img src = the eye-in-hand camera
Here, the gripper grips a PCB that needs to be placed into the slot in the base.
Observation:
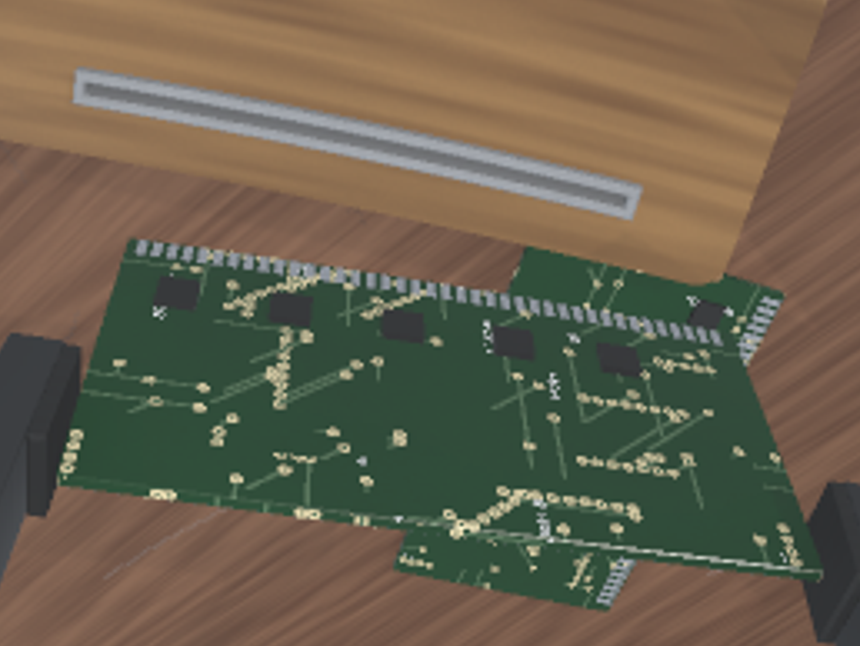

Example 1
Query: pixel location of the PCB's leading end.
(440, 287)

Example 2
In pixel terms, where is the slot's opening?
(355, 141)

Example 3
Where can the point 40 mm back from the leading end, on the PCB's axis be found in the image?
(455, 482)

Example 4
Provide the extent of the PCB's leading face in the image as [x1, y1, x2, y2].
[143, 239, 719, 339]

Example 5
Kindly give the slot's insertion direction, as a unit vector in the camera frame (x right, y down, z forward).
[0.02, -0.62, 0.78]

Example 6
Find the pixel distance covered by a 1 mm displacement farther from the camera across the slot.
6.1

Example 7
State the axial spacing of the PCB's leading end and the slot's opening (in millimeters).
27 mm

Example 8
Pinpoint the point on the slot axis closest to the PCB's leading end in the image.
(333, 223)

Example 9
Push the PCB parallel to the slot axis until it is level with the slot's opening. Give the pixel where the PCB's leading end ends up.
(448, 199)

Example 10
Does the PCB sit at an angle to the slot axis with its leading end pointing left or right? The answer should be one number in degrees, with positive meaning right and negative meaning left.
-5.2

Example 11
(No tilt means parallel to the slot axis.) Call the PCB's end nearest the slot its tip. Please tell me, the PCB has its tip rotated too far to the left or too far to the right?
Too far to the left.

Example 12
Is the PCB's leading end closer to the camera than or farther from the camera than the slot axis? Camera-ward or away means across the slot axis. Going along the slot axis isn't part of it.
Farther

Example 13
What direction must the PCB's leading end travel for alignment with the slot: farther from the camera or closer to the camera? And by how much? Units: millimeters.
Closer, 7 mm

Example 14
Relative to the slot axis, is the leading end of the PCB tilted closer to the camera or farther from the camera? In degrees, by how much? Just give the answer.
Closer, 0.7°

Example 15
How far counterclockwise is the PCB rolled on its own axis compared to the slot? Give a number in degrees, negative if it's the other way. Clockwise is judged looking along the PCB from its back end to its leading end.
0.6

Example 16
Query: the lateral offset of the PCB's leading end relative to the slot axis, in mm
17 mm
